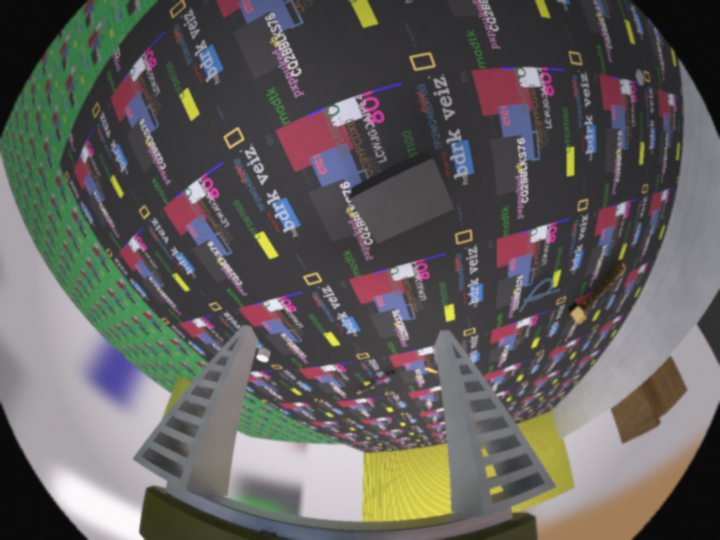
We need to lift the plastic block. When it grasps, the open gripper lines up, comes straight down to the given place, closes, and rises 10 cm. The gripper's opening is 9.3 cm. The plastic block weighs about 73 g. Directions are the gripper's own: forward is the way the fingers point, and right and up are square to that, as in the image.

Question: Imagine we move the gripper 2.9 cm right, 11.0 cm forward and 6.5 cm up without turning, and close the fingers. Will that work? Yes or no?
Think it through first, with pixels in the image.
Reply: Open fingertips: (327, 152) and (452, 157)
Their height above the table: 1.3 cm
Way in: clear.
The fingers overlap it by 1.5 cm from their tips.
They meet a corner or a slope.
That's too steep for friction to hold.
Answer: No
